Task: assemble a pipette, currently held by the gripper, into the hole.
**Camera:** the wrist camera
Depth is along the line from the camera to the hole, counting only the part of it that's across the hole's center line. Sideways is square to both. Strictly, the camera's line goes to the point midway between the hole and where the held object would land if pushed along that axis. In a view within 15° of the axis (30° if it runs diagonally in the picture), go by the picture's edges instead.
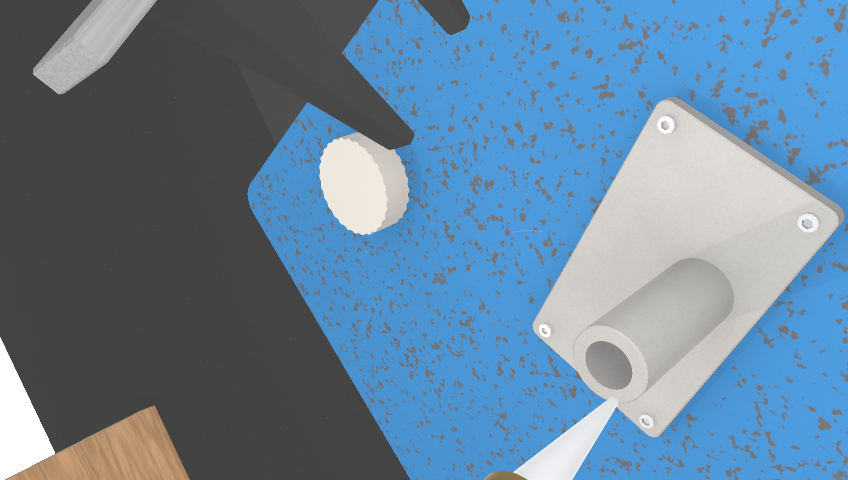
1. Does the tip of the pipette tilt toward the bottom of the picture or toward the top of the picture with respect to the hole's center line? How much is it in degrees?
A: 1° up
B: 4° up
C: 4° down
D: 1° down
B
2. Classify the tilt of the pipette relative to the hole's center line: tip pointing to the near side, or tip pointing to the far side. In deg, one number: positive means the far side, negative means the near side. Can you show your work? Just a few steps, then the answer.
If it were straight, the pipette would be seen about 44° from end-on
It's seen about 39° from end-on
Its rear end leans 44 - 39 = 5° to the near side, so its tip points to the far side
Final answer: 5
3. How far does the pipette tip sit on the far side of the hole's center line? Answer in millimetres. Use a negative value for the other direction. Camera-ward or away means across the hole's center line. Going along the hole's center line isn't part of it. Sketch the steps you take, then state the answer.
Tip at [613, 401], hole at [608, 365]
Gap along the axis ≈ 9.9 mm
Pushed straight in, it lands at [635, 381]
Its miss has a component of 9.9 px to the near side
Scale that way ≈ 3.2 px/mm
Offset = 9.9 / 3.2 = 3.1 mm
Final answer: -3.1
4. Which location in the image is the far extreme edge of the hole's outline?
[593, 378]
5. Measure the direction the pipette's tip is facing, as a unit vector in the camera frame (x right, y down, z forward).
[0.60, -0.31, 0.74]
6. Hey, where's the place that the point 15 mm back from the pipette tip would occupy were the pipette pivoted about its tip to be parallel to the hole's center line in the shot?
[576, 434]
